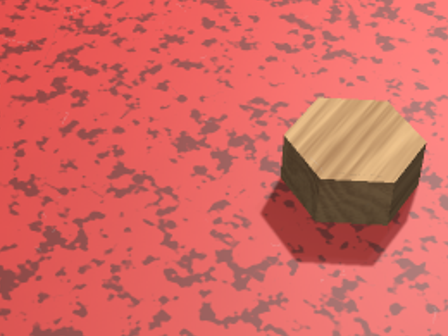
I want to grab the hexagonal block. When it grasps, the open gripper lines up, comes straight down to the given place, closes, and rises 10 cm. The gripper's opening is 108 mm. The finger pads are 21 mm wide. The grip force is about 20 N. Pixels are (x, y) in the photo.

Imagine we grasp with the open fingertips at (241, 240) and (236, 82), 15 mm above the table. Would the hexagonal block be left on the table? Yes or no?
Yes
